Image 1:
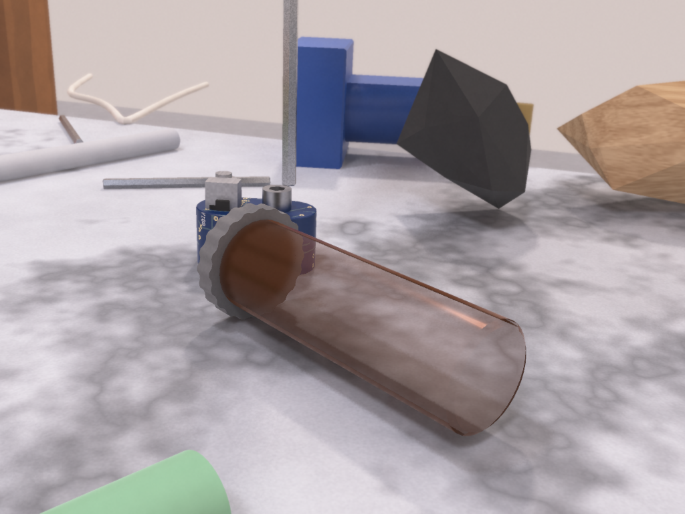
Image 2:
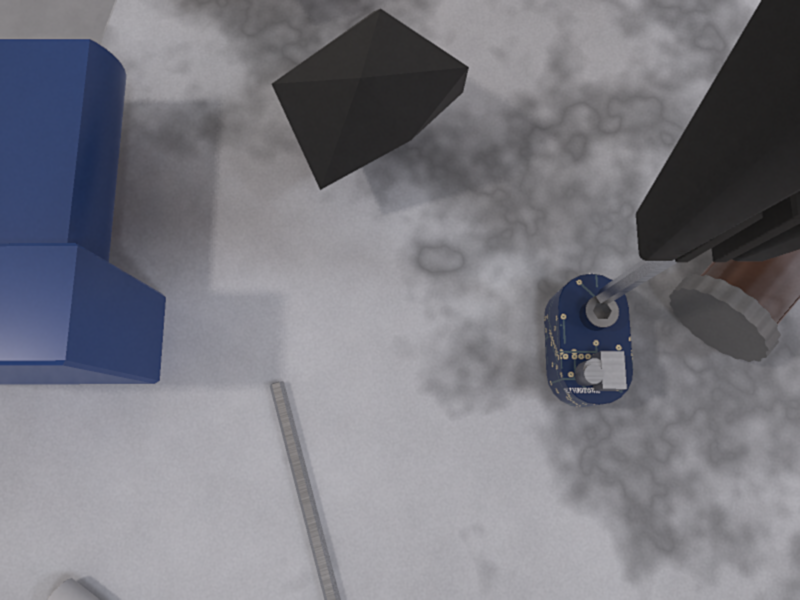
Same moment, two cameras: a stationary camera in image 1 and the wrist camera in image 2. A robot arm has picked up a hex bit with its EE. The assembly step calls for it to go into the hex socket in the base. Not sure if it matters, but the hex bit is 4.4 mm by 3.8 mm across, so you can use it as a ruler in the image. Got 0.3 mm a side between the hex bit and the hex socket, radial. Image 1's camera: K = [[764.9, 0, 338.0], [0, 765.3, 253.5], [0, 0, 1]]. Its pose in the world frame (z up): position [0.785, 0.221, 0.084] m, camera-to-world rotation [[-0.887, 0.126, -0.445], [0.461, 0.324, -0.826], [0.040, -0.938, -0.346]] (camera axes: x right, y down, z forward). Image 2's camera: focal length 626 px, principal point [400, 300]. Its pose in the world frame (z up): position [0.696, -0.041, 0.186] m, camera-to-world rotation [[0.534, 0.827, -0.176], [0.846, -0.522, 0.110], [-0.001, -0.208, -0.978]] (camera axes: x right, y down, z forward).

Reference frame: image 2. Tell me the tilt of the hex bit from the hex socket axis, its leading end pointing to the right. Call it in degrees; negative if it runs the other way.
0
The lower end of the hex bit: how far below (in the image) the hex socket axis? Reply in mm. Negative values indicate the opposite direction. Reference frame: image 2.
-3.5
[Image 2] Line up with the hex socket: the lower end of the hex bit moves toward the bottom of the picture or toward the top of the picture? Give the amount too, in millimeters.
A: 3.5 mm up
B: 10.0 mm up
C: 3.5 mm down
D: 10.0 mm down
C
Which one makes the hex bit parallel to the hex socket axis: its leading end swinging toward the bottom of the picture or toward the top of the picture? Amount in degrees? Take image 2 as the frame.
0°
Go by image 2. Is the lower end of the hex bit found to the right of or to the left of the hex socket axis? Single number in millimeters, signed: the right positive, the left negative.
0.2
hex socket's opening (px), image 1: [277, 188]
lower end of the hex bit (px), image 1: [289, 184]
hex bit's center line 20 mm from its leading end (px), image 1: [289, 116]
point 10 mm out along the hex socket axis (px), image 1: [277, 155]
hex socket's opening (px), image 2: [602, 310]
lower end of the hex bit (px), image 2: [604, 296]
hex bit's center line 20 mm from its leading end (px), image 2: [631, 278]
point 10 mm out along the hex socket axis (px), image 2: [615, 303]
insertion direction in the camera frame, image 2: [0.00, 0.21, 0.98]
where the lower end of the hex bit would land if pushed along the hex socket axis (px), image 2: [602, 297]
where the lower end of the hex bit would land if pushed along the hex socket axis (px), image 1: [288, 189]
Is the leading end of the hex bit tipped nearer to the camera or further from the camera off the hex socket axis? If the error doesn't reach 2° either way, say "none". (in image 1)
none
